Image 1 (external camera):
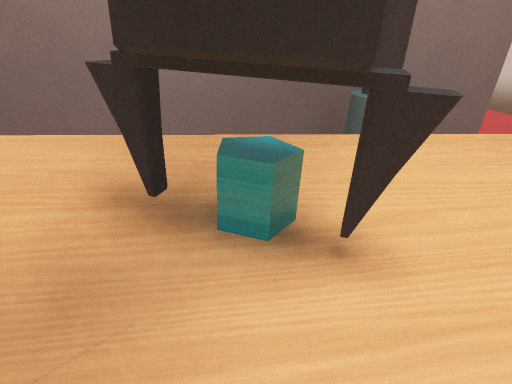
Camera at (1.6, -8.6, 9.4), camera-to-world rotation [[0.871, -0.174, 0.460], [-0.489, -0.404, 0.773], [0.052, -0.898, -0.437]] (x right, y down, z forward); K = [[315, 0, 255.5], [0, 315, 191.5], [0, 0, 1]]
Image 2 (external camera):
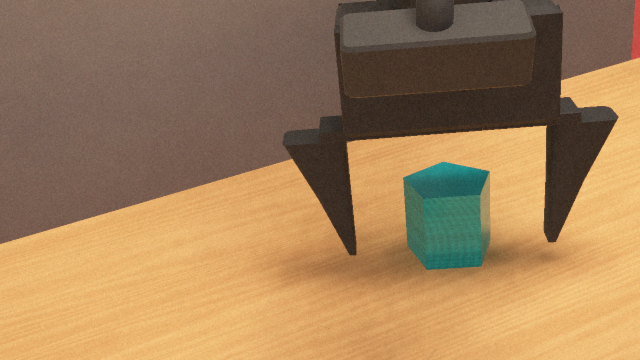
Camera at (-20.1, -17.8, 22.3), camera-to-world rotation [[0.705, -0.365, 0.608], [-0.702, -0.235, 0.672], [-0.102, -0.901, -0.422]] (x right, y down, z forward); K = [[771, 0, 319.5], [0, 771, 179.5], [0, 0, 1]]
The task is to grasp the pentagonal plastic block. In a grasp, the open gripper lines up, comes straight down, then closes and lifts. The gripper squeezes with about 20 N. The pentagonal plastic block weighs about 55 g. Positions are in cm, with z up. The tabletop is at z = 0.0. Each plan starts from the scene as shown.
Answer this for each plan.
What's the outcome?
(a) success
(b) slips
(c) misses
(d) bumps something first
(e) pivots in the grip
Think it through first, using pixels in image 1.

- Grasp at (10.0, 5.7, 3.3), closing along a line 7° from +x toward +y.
Open fingertips: (170, 177) and (317, 147)
Their height above the table: 3.3 cm
Way in: clear.
The fingers overlap it by 1.0 cm from their tips.
Width at the pads: 4.2 cm
Once gripped, the pads press on it about 20° from head-on.
Weight: about 55 g
Center of mass: (255, 184), 0.7 cm horizontally from the middle of where it's gripped
The pads can hold that.
Answer: a

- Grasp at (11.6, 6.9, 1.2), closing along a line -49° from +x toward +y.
Open fingertips: (197, 168) and (346, 197)
Their height above the table: 1.2 cm
Way in: clear.
The fingers overlap it by 3.1 cm from their tips.
They meet a corner or a slope.
That's too steep for friction to hold.
Answer: b
